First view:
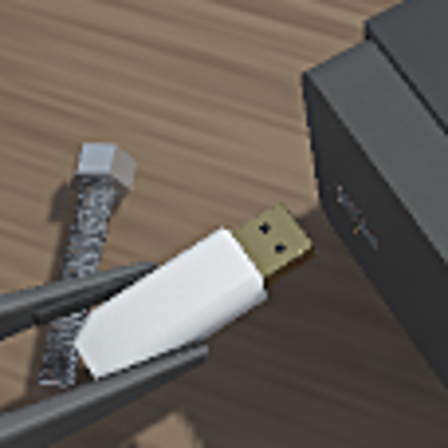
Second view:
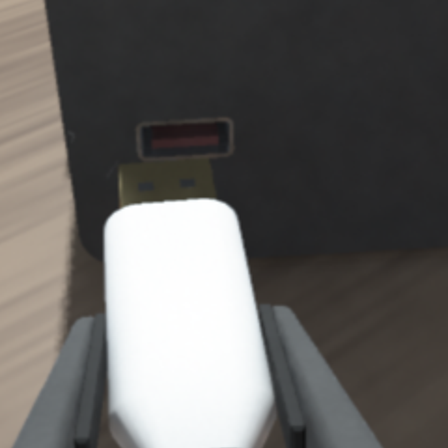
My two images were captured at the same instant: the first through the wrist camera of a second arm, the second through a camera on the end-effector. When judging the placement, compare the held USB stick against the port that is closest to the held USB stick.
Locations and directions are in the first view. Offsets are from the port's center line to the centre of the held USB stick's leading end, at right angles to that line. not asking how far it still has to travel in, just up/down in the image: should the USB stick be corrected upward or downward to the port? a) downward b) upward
a
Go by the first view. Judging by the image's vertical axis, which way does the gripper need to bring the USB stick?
Down
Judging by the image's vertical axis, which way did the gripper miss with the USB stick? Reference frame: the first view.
Up
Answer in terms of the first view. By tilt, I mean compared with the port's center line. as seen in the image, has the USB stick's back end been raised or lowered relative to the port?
it's been lowered.
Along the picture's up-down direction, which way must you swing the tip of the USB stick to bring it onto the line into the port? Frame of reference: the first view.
Downward
